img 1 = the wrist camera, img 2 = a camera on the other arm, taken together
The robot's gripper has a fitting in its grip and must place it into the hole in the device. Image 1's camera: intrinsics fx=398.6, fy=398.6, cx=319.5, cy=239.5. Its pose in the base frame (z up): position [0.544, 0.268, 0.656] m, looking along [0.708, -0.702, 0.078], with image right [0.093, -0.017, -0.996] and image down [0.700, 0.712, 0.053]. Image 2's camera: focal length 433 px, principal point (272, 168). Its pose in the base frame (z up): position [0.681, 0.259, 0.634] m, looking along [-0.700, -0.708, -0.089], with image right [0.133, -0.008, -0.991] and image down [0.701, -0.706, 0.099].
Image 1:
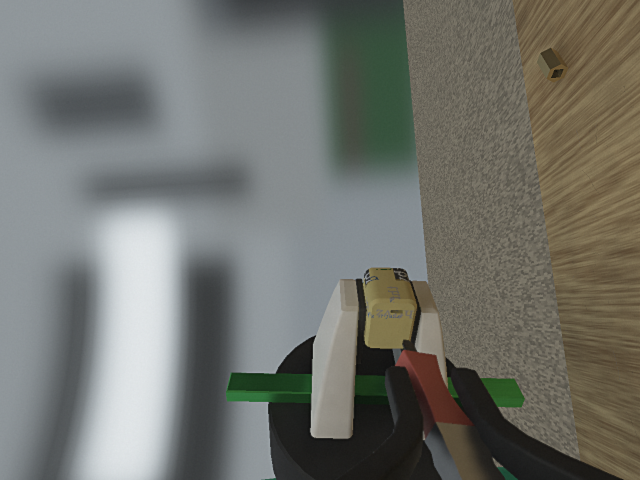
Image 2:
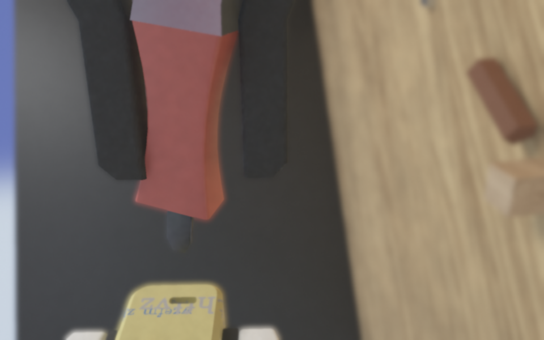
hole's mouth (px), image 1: (397, 311)
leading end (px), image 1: (405, 340)
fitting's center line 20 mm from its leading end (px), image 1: (433, 397)
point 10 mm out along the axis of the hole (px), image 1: (402, 335)
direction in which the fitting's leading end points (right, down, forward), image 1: [-0.13, -0.45, 0.88]
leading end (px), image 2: (179, 251)
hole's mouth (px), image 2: (182, 300)
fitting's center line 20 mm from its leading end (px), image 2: (184, 112)
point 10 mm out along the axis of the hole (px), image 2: (174, 250)
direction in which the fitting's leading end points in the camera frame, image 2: [-0.12, 0.89, 0.44]
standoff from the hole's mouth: 11 mm
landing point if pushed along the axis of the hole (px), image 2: (187, 305)
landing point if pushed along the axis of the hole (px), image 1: (399, 314)

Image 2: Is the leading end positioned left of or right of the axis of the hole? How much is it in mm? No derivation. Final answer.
1 mm right

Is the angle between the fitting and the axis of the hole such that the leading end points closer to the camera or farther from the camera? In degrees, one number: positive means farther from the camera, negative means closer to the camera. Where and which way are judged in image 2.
-2

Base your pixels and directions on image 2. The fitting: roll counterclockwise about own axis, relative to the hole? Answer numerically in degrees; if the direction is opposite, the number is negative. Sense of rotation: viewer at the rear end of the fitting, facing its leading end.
-16

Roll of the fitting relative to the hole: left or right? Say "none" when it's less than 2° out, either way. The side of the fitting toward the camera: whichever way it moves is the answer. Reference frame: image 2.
left

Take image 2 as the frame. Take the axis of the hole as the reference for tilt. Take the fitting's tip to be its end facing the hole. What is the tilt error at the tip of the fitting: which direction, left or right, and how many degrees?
Left, 9°

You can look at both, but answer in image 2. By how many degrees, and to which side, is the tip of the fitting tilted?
9° to the left

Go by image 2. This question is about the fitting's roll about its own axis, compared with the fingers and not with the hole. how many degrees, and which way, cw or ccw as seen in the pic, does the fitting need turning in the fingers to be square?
16° ccw

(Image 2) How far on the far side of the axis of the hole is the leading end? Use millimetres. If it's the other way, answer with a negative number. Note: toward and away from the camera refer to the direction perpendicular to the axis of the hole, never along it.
-1

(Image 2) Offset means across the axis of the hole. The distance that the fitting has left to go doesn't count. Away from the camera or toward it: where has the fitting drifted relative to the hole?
Toward it
